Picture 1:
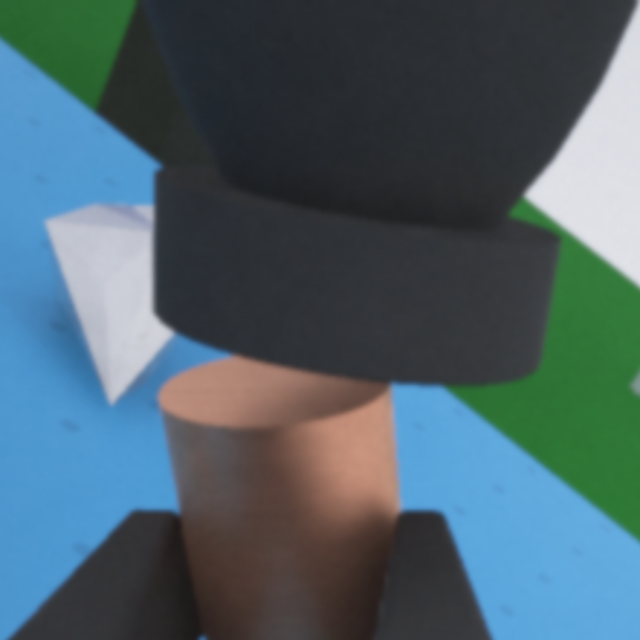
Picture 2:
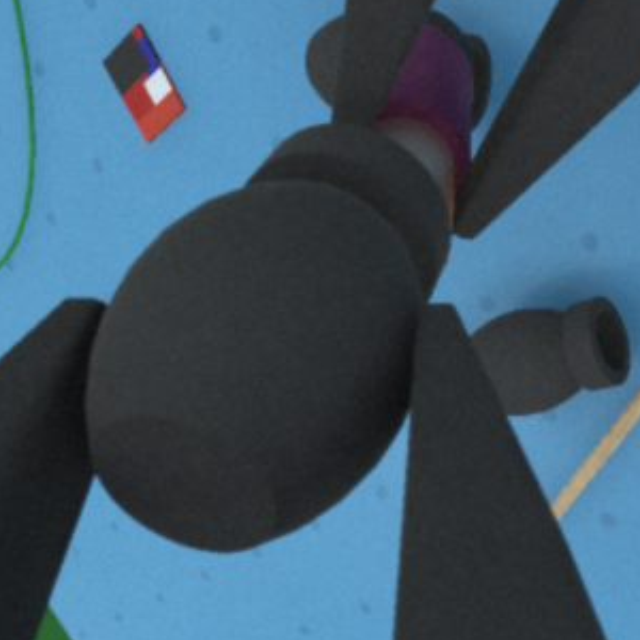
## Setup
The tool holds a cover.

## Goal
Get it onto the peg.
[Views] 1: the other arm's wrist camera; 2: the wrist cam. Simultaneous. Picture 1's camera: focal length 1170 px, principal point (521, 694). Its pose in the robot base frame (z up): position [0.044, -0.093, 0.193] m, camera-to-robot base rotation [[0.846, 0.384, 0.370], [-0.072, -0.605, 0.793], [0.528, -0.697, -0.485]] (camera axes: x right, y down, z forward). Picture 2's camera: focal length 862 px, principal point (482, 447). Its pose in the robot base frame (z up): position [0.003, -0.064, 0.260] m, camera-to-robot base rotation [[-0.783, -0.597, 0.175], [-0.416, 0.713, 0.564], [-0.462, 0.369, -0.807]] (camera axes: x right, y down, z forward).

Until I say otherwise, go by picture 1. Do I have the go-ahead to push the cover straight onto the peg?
Not yet. Swing the cover's tail end 11.0° left and 4.4° toward the camera, pivoting on its leading end. Shift the cover 5.6 mm left and 4.5 mm away from the camera. Then guide it straight on.
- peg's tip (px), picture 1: (276, 385)
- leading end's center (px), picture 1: (351, 335)
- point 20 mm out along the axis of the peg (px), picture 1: (235, 77)
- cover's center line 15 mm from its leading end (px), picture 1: (374, 92)
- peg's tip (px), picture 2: (391, 243)
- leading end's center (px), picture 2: (355, 220)
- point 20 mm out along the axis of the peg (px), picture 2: (379, 326)
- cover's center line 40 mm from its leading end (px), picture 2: (229, 418)
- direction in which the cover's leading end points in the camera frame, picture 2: [0.20, -0.67, 0.71]
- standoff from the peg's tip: 4.5 mm
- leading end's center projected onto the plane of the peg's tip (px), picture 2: (358, 204)
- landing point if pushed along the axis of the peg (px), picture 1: (357, 400)

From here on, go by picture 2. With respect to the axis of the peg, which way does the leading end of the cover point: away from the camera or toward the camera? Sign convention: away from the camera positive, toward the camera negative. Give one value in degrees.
-3.6

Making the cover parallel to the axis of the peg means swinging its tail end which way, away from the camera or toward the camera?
toward

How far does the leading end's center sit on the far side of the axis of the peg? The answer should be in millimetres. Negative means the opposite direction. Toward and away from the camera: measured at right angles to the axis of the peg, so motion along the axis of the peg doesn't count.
-4.9
